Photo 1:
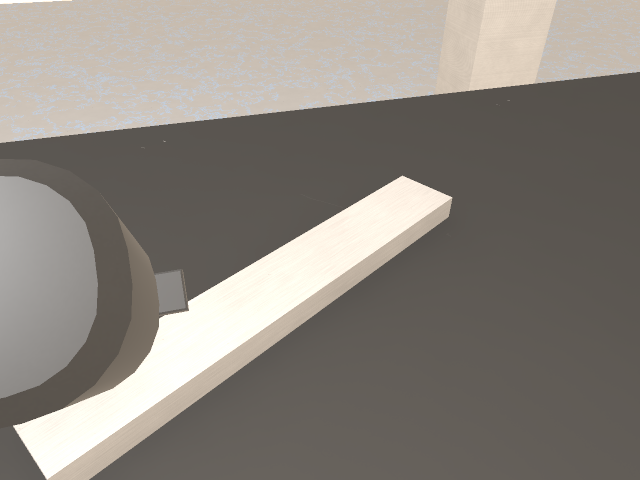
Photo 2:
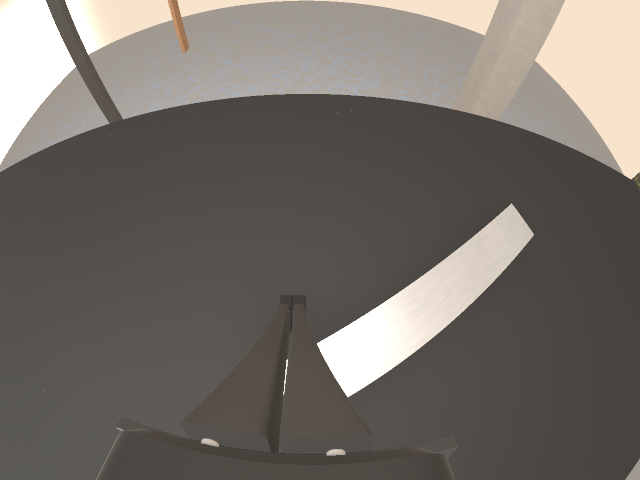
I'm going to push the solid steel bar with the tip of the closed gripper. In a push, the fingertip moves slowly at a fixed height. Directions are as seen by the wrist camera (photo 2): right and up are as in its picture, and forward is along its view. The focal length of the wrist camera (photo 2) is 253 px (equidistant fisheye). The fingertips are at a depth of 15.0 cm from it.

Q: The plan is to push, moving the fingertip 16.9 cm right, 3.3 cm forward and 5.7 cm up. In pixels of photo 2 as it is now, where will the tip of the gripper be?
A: (494, 221)

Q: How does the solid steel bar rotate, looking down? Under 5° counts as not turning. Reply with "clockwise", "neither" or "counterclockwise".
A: neither
